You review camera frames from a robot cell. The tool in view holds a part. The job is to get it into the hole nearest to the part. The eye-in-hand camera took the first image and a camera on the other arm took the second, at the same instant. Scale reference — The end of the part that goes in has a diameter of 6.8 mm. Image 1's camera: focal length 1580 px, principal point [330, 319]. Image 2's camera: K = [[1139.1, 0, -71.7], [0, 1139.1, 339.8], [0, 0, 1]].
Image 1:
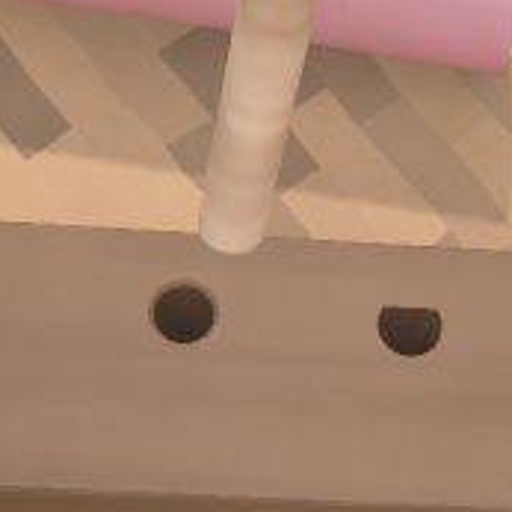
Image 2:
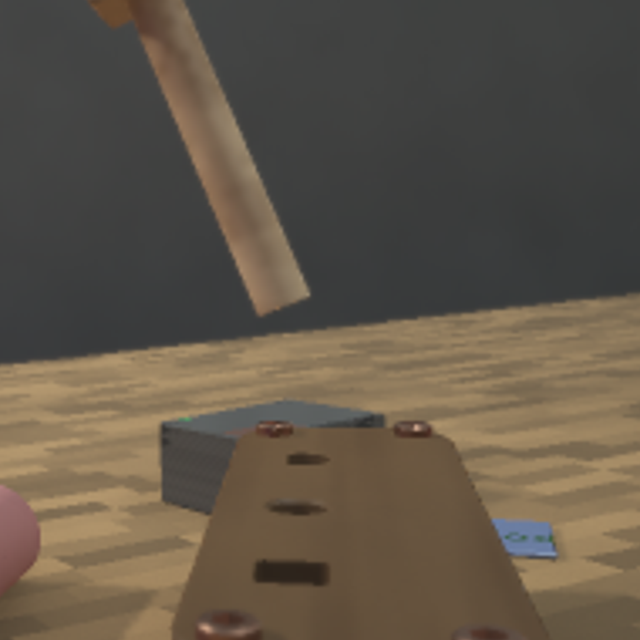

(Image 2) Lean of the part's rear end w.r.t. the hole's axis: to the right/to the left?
Left
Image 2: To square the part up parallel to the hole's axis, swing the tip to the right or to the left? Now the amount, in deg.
Left, 21°
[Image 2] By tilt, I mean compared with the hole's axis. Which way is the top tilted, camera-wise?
Away from the camera.
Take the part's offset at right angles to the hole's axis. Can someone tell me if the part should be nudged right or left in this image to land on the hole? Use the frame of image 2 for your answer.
It should be nudged right.
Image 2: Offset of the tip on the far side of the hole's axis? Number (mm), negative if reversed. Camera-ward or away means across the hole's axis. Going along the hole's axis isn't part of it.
4.6
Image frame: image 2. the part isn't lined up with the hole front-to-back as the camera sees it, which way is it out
back, away from the camera
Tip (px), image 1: [230, 228]
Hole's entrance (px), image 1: [183, 313]
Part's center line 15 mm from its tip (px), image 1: [252, 122]
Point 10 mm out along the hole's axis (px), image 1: [184, 284]
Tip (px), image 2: [284, 306]
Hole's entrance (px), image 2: [297, 506]
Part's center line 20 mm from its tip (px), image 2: [223, 163]
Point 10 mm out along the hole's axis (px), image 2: [296, 427]
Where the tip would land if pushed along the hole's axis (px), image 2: [289, 496]
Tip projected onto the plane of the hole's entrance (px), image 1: [223, 305]
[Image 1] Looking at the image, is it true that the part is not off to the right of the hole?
No
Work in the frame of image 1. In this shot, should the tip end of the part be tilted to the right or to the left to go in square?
It should be tilted to the right.
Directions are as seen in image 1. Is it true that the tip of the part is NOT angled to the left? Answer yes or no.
no
